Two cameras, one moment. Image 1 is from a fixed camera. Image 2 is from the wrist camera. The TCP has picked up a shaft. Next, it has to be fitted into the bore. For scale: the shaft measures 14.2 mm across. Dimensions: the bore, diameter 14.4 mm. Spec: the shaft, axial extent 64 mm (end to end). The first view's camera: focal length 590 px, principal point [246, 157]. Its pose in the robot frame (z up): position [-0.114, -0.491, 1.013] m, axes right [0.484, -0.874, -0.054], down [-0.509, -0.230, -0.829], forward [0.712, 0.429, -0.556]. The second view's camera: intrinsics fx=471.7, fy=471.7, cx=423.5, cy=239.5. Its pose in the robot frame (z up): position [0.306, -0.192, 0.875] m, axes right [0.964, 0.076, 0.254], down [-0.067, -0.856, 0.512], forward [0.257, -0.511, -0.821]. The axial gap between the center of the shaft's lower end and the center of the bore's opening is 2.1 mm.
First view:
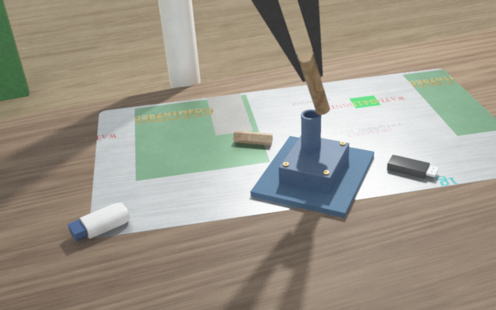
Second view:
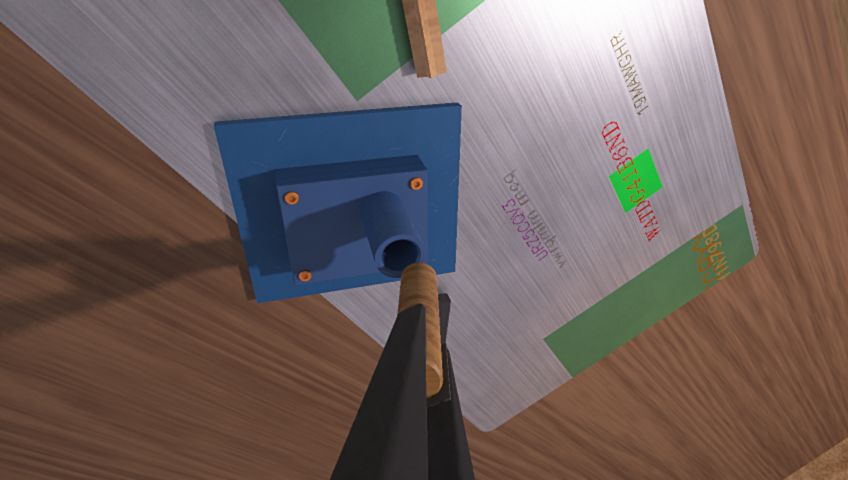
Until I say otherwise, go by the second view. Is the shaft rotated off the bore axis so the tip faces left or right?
right
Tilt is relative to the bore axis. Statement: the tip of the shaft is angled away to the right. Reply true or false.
true
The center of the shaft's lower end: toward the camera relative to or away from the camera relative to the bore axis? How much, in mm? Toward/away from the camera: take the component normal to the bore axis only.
11.4 mm away
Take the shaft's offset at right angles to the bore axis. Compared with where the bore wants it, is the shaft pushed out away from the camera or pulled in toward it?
Pushed out
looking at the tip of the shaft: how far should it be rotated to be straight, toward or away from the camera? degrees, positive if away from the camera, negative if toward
-15°
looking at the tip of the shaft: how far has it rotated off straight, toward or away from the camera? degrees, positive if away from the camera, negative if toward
+15°
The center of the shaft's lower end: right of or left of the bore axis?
right
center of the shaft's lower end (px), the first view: [323, 110]
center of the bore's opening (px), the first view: [311, 114]
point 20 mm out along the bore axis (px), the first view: [311, 95]
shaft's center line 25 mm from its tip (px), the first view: [316, 90]
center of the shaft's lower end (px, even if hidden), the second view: [419, 278]
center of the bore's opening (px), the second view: [400, 256]
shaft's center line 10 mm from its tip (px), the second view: [418, 289]
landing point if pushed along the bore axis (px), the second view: [417, 275]
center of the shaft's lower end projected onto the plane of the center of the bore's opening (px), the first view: [323, 112]
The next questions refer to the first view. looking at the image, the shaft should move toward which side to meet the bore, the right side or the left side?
the left side
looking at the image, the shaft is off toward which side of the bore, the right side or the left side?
the right side
